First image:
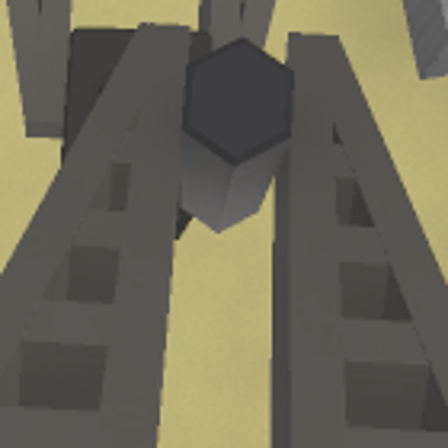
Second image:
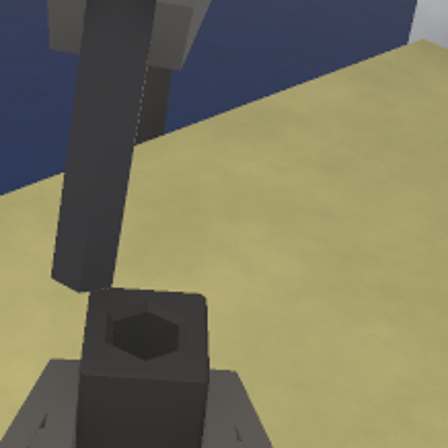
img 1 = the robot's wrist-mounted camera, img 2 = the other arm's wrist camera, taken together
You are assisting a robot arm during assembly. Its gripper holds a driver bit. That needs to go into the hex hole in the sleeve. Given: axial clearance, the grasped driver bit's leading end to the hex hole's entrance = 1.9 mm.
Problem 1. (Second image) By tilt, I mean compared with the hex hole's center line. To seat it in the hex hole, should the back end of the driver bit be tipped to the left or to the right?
left
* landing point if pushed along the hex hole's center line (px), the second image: (82, 287)
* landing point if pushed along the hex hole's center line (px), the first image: (219, 188)
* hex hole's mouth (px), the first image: (138, 110)
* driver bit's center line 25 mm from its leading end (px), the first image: (227, 153)
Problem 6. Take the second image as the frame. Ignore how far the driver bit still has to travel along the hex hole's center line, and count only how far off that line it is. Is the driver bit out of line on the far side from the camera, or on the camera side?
On the far side from the camera, 7.8 mm.
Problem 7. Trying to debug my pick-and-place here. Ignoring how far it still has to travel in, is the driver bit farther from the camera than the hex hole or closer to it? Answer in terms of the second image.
Farther
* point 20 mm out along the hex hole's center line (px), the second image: (158, 192)
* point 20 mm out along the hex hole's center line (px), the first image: (150, 69)
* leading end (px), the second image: (83, 276)
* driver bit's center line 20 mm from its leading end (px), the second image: (102, 141)
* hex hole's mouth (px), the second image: (146, 329)
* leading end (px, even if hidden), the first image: (221, 185)
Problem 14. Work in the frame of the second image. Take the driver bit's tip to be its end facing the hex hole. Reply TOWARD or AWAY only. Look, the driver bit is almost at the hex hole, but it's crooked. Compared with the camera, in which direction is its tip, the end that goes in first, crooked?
TOWARD
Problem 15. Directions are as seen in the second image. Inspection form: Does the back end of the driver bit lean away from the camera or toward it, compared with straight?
The back end leans 2° away from the camera.
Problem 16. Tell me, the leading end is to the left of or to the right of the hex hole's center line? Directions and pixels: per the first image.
right
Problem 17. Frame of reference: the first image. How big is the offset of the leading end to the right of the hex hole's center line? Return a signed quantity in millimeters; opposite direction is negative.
8.7
